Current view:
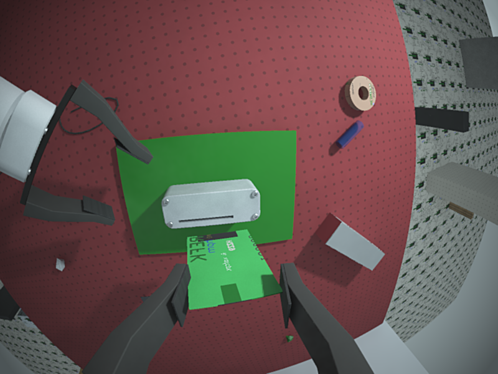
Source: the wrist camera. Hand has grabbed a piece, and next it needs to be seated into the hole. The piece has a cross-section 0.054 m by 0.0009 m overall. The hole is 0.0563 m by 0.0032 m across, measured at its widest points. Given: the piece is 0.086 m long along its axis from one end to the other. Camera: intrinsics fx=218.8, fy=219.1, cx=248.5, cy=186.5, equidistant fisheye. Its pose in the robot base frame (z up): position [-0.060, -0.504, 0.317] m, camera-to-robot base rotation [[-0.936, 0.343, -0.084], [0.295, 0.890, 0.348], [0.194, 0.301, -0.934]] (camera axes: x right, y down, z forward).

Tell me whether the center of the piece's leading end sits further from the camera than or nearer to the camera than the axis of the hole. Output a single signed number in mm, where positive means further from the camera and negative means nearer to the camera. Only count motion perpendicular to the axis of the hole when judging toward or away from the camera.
+0.4
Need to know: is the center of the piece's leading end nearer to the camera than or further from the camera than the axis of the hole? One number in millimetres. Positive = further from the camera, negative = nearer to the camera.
+0.4
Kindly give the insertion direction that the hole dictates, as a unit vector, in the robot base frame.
[0.00, 0.00, -1.00]
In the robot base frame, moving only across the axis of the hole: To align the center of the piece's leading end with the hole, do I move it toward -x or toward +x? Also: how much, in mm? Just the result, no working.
9.2 mm +x
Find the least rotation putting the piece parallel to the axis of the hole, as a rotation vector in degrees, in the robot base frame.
[-1, 4, 0]
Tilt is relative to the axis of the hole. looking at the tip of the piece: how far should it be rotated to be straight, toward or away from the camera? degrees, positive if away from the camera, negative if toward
-2°
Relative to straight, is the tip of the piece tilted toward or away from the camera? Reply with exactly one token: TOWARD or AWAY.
AWAY
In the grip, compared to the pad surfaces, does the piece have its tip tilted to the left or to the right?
Left
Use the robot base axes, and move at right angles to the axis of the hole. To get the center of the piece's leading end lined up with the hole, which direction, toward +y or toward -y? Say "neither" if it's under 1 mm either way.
-y
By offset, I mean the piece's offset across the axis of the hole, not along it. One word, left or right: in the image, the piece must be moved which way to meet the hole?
left
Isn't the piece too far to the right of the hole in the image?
Yes
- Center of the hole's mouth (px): (205, 219)
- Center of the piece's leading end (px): (217, 233)
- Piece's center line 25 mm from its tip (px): (221, 248)
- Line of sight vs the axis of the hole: 26°
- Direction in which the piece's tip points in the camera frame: [-0.25, -0.26, 0.93]
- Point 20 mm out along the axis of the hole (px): (206, 228)
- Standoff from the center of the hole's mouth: 30.3 mm
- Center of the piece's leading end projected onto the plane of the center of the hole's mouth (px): (215, 219)
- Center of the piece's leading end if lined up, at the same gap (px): (206, 234)
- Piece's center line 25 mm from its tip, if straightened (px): (219, 249)
